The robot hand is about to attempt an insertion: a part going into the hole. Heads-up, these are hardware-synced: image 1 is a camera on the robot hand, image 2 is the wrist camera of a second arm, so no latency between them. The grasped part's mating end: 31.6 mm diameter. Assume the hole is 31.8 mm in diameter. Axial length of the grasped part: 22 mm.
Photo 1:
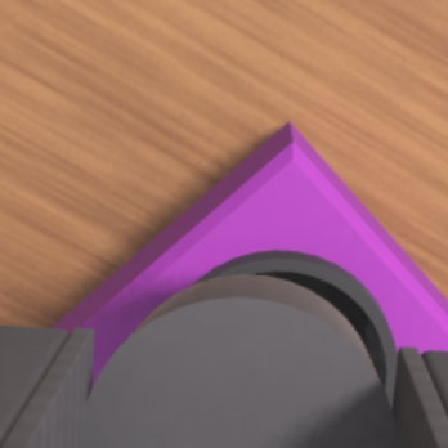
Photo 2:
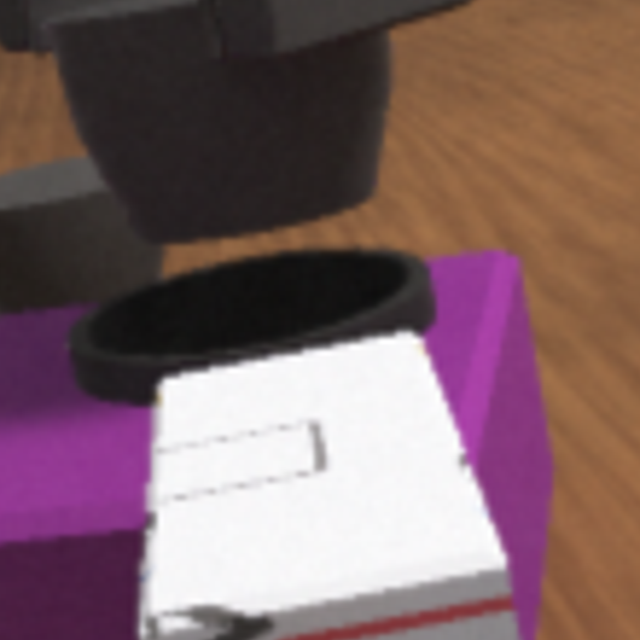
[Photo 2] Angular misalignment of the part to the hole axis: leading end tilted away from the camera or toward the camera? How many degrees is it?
Toward, 3°
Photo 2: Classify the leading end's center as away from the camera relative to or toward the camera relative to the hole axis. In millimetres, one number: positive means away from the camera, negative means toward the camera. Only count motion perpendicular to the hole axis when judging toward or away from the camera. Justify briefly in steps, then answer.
Photo 2: leading end at (255, 213), hole at (248, 300)
Photo 1: leading end at (252, 363), hole at (277, 376)
Let g be the gap along the axis, d the offset away from photo 2's camera, and s the offset to the right in photo 2
s ≈ 2.3 mm
In photo 2 it looks 8.2 mm out along the axis: 0.97 g + 0.26 d = 8.2
In photo 1 it looks -3.3 mm across the axis (right is positive): -0.81 d + 0.59 s = -3.3
Solving: g = 6.9 mm, d = 5.7 mm
Answer: 5.7
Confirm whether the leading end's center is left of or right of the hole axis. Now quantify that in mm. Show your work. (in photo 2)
Leading end at (255, 213), hole at (248, 300)
Gap along the axis ≈ 7.0 mm
Pushed straight in, it lands at (268, 280)
Its miss has a component of 23.9 px right
Scale that way ≈ 10.26 px/mm
Offset = 23.9 / 10.26 = 2.3 mm
Answer: Right, 2.3 mm
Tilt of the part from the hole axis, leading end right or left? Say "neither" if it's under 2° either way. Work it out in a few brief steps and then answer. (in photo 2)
Leading end at (255, 213)
10 mm back along its center line: (237, 114)
If it were straight, that would be at (237, 114)
The difference has a component of 0.4 px right
At about 10.25 px/mm, that's 0.4 / 10.25 = 0.0 mm
Its rear end leans asin(0.0 / 10) = 0° that way
Answer: neither
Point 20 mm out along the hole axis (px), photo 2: (209, 98)
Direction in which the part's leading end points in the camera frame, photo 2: [0.18, 0.98, 0.12]
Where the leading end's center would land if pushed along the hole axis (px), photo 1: (254, 342)
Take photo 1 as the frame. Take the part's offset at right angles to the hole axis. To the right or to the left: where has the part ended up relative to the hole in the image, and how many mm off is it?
To the left, 3.5 mm
